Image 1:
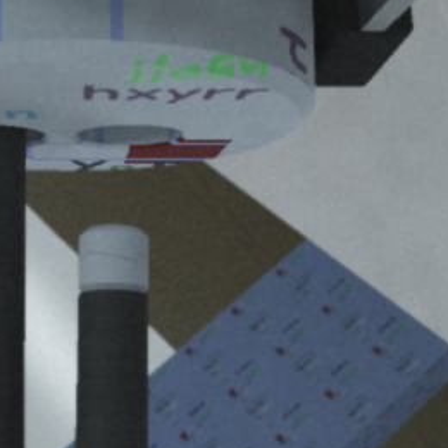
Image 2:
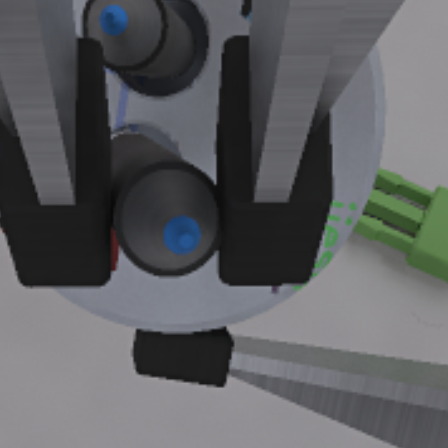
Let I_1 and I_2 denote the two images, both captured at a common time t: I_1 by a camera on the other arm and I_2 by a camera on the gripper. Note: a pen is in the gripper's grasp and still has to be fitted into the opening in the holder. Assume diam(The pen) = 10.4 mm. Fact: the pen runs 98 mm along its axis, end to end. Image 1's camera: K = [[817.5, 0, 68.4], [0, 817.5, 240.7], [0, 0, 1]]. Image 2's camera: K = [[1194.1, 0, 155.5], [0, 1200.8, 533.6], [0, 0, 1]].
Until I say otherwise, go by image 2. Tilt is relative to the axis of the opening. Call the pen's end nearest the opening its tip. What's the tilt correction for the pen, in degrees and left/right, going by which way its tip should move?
8.3° right
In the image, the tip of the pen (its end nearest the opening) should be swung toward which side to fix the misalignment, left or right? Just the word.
right
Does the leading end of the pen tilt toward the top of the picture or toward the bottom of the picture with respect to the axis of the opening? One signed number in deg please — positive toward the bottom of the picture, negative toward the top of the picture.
-0.1
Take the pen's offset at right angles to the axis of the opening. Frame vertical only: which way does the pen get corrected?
Toward the bottom
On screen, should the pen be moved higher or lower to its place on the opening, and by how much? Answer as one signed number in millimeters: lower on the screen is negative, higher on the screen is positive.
-2.4 mm
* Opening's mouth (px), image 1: (128, 137)
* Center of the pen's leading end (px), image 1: (113, 231)
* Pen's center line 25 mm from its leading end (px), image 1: (111, 399)
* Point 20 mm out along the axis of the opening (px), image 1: (129, 269)
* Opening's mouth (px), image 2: (136, 175)
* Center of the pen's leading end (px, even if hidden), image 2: (127, 165)
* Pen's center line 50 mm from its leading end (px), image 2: (148, 192)
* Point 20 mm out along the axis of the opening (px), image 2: (124, 184)
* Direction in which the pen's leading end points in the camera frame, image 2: [-0.07, -0.35, 0.94]
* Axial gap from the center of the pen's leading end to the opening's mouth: 14.3 mm
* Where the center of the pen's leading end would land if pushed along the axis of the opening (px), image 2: (135, 160)
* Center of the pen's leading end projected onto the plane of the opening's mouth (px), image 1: (113, 138)
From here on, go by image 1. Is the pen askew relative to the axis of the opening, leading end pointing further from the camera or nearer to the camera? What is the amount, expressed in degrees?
Further, 8.3°
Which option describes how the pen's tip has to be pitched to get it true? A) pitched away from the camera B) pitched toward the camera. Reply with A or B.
B
